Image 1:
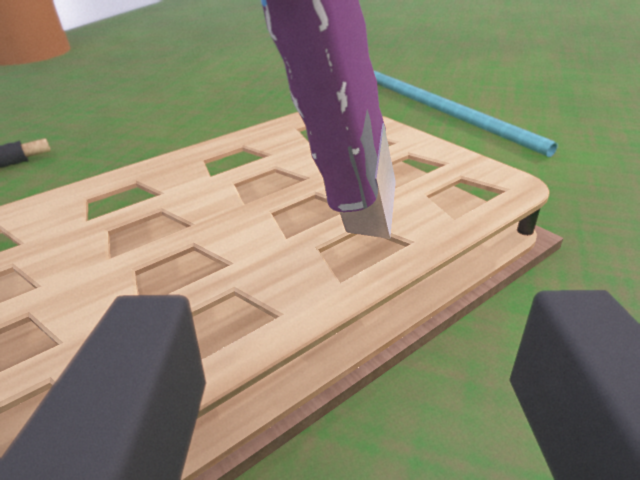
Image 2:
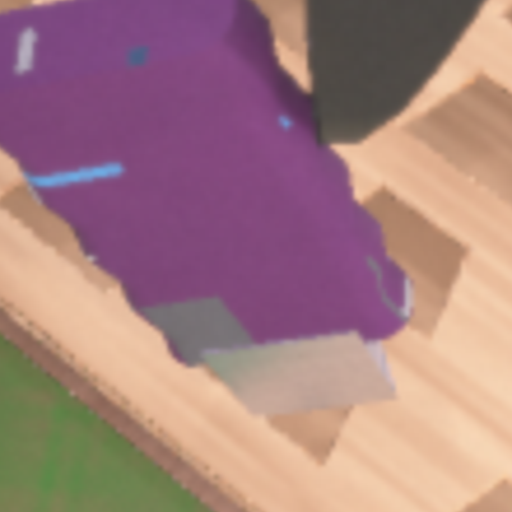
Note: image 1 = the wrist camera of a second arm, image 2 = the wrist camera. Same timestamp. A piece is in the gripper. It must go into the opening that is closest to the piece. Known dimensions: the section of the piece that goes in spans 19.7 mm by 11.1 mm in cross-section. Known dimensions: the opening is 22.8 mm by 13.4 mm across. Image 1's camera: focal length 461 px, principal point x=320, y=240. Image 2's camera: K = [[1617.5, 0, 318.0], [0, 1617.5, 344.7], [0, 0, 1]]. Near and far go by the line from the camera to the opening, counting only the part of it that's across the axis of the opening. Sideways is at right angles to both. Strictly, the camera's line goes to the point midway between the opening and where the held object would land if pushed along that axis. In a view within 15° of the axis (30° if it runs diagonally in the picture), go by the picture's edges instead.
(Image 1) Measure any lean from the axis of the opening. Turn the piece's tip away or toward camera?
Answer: toward
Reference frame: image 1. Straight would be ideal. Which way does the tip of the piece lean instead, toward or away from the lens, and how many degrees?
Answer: Away from the lens, 11°
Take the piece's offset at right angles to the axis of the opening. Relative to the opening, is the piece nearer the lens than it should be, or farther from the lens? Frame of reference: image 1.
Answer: Farther
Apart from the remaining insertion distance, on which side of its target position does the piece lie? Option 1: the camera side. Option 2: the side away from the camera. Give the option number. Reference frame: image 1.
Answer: 2
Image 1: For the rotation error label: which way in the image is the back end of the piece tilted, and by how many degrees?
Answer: Left, 12°
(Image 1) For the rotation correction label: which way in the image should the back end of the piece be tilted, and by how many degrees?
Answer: Right, 12°
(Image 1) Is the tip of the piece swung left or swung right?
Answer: It's swung right.
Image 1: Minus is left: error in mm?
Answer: 3.0 mm
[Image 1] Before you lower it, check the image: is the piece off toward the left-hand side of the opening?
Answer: No
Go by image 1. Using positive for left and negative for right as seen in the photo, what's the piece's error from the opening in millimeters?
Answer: -3.0 mm
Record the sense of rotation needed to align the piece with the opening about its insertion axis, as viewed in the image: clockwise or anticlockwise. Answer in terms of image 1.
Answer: clockwise
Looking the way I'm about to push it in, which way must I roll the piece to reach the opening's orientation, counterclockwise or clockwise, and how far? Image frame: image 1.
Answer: Clockwise, 41°.
